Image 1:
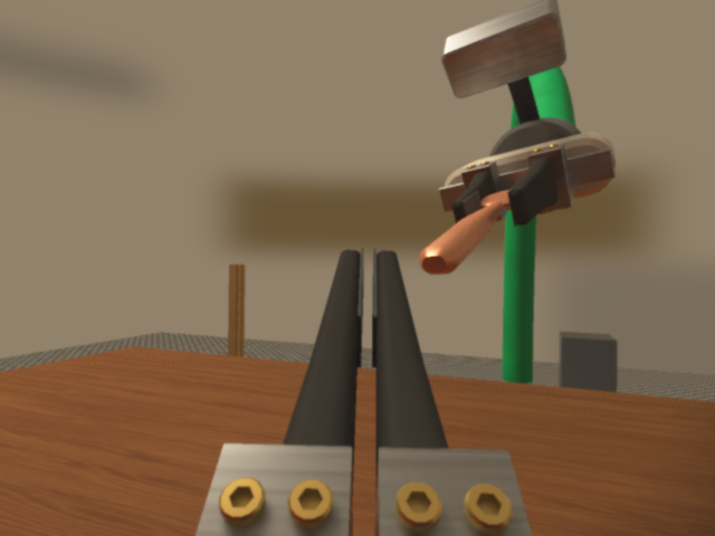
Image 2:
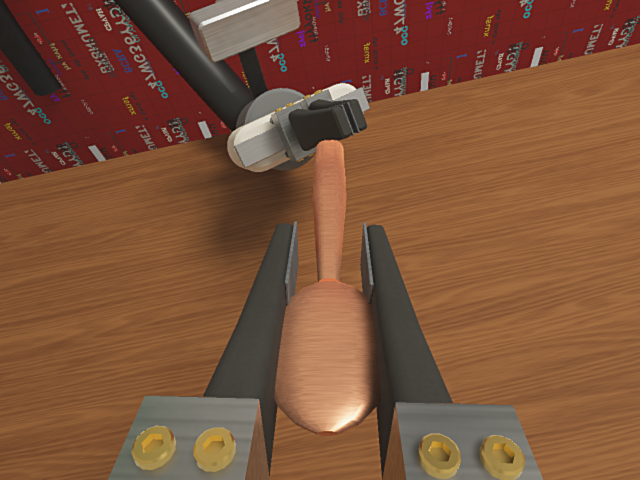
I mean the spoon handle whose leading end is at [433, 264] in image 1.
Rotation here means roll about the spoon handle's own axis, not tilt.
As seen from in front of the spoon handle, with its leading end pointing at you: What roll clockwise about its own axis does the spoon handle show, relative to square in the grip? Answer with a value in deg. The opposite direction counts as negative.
3
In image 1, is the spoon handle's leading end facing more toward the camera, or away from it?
toward
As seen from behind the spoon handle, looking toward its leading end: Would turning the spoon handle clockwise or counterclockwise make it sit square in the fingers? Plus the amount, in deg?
3° clockwise
